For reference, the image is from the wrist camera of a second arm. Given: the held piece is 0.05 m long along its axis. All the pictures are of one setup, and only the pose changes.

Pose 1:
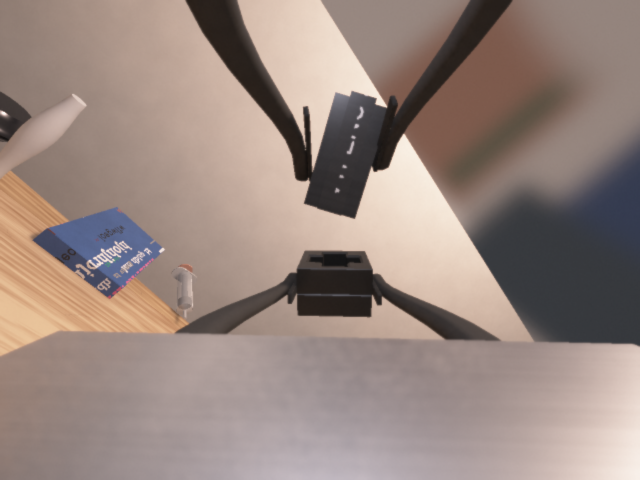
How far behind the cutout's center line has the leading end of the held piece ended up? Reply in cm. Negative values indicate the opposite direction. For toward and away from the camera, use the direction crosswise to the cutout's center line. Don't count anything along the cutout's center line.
-0.54
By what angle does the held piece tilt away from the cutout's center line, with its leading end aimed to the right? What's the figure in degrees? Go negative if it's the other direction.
-16

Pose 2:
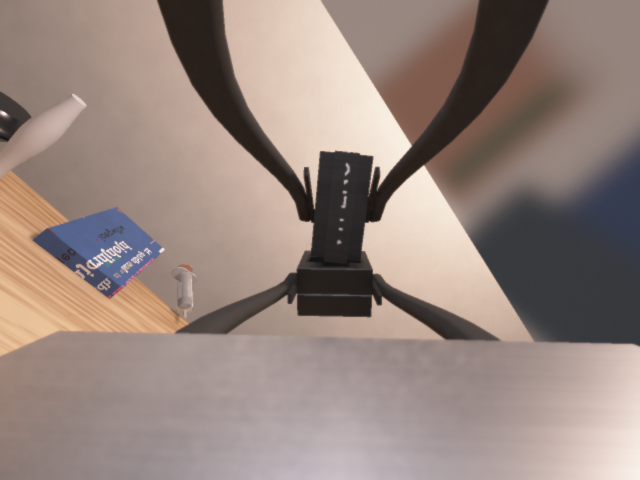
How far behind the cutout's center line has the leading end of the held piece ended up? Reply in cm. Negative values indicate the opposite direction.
-0.07
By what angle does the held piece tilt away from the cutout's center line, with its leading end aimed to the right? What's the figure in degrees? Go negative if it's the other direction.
-5

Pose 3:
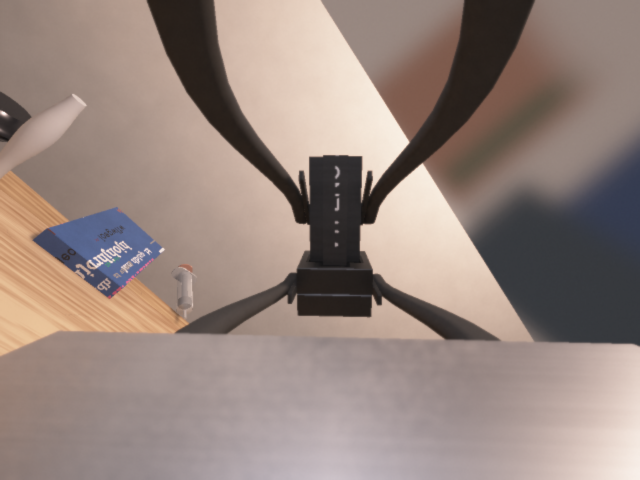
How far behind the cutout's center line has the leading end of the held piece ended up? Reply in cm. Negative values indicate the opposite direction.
0.00
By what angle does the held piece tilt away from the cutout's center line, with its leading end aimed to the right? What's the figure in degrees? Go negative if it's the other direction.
0

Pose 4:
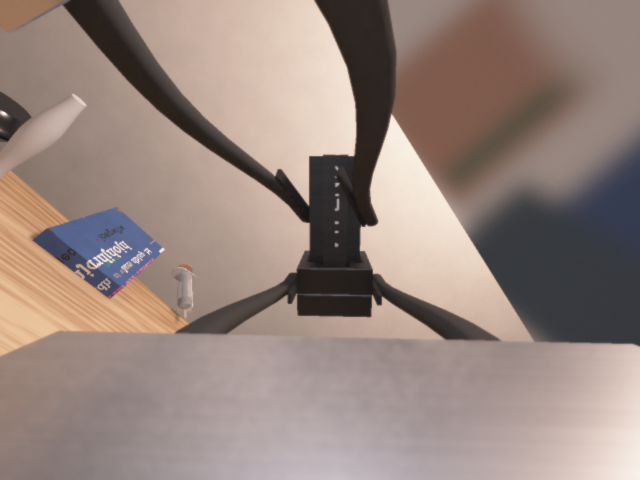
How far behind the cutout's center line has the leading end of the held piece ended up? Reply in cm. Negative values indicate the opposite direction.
-0.08
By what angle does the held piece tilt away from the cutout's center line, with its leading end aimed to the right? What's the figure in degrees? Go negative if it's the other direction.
0
